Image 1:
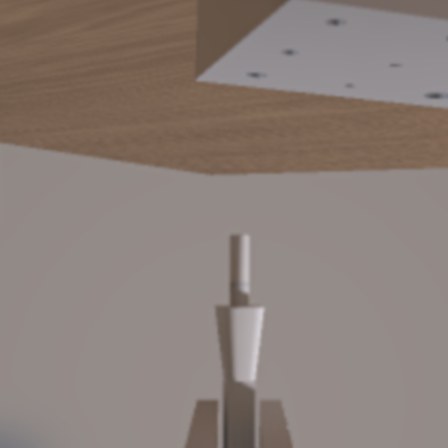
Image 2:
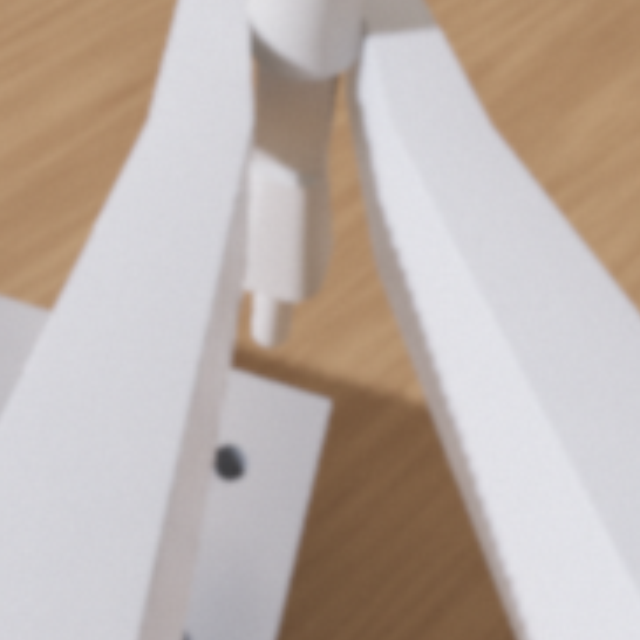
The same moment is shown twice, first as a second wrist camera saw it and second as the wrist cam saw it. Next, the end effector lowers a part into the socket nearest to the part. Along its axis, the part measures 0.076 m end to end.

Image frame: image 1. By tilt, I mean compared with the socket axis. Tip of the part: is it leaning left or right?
Left.

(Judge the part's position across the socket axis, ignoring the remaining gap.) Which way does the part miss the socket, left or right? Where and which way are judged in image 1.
left

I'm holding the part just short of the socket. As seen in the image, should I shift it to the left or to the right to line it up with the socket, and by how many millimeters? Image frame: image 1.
To the right, 2 mm
